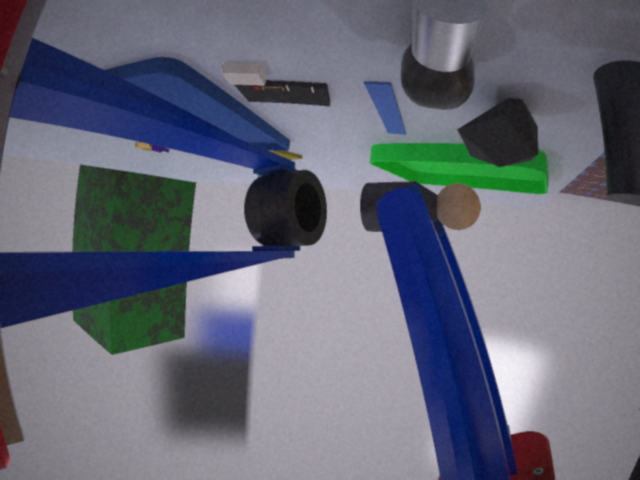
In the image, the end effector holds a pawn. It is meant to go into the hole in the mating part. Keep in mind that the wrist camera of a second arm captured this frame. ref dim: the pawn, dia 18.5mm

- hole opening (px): [308, 207]
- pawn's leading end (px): [367, 207]
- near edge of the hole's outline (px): [294, 208]
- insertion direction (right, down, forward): [-0.87, 0.00, 0.50]
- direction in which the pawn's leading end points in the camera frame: [-0.91, -0.03, 0.42]
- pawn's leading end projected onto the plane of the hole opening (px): [303, 211]
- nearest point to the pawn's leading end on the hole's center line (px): [371, 203]

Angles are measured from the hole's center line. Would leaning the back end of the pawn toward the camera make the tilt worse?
No

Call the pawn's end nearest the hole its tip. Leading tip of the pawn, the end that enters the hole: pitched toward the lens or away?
Toward the lens

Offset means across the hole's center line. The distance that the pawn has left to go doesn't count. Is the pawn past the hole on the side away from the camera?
No

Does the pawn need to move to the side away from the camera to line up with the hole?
Yes

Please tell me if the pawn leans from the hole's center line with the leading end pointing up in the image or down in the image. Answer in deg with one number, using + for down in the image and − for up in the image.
-2
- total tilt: 5°
